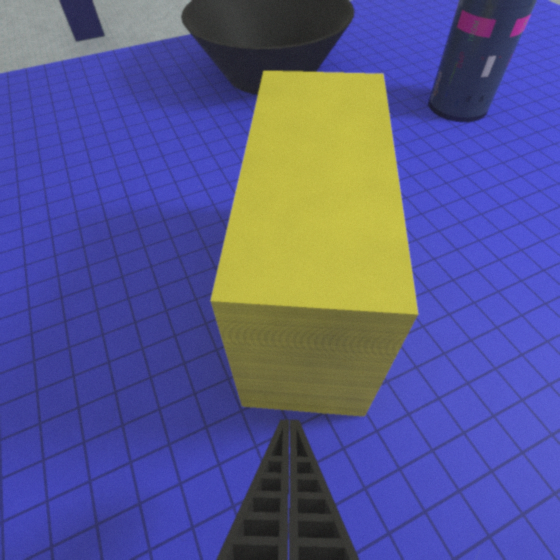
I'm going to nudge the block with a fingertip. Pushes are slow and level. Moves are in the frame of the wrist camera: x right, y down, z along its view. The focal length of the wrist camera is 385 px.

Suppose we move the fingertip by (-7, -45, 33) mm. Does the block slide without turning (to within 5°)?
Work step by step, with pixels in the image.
The push goes from (289, 438) to (270, 303).
In the image, it goes mostly up.
The center of mass is at (313, 239). Projected to the push's height, it's at (313, 232).
The push's line passes left of the center of mass.
Pushing up, left of the center of mass, turns it clockwise.
Answer: No

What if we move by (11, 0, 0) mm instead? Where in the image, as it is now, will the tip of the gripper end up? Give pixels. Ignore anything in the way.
(321, 438)

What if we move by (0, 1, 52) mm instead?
(286, 395)

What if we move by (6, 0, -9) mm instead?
(308, 450)
